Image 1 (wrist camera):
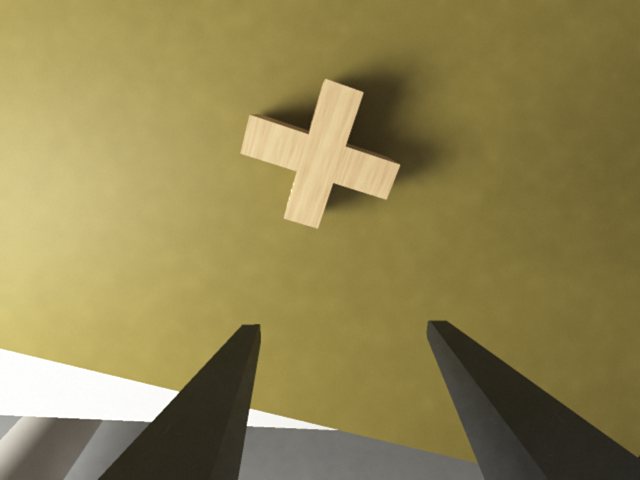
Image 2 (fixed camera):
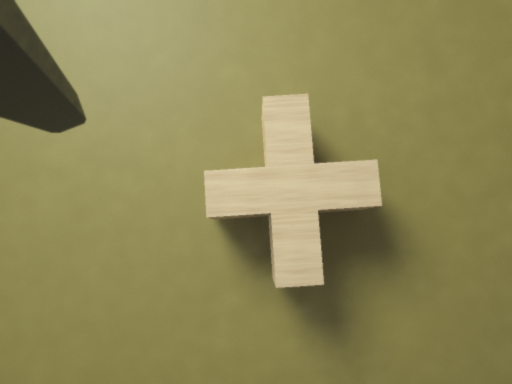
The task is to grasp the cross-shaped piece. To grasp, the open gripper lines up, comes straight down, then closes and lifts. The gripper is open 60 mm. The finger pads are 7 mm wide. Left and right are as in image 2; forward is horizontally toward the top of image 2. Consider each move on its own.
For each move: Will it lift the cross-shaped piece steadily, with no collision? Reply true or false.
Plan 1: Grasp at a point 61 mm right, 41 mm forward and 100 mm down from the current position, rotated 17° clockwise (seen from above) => true
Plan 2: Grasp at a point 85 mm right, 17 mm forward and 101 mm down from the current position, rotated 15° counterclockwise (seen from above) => false
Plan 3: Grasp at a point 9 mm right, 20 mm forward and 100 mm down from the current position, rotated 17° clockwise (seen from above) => true
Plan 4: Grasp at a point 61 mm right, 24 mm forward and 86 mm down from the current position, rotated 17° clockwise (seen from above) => true
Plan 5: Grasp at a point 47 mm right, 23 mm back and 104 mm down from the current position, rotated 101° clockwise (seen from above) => false
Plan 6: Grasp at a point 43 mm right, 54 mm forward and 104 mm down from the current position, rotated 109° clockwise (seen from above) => true
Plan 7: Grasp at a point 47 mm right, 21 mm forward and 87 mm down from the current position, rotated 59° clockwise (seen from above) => true
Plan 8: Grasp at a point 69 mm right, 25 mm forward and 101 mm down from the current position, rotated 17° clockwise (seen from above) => true
